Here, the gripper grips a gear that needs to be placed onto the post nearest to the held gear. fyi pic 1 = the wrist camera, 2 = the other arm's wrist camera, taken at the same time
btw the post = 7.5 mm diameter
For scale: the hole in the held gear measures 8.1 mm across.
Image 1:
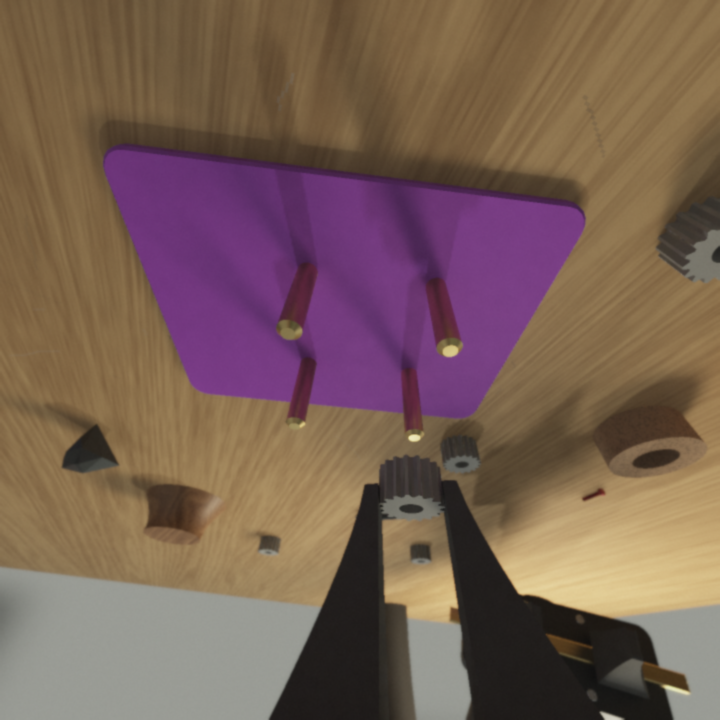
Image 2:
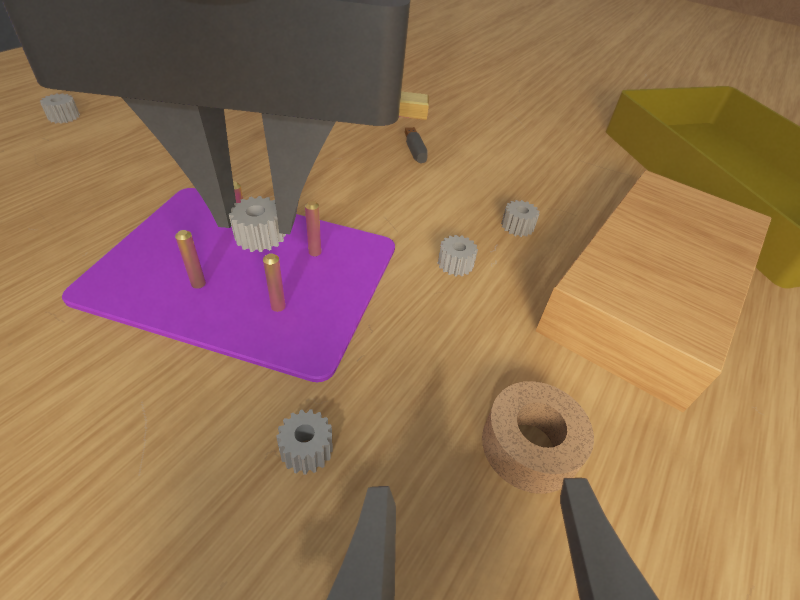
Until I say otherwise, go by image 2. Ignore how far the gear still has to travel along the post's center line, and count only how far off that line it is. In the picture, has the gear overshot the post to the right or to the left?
It has overshot to the left.
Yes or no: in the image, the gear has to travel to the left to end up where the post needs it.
No
